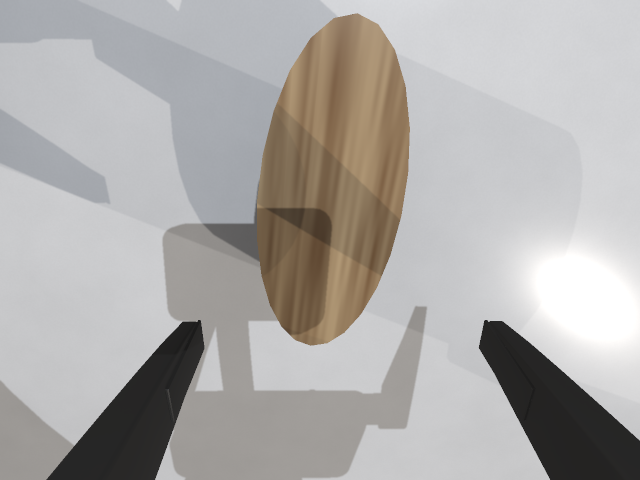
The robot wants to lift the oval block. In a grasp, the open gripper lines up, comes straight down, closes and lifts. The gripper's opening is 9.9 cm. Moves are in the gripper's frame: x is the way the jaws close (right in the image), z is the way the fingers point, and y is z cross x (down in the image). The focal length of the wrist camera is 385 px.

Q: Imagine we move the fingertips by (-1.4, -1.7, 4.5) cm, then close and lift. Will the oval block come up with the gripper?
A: Yes.
